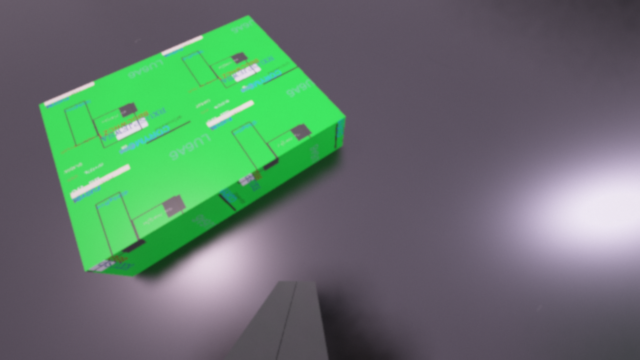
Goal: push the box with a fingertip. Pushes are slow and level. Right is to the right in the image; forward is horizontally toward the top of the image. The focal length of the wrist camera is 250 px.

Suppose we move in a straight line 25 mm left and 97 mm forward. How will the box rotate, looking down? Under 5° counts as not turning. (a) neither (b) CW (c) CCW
c

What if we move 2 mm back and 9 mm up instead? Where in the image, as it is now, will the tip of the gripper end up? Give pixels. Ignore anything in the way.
(294, 292)
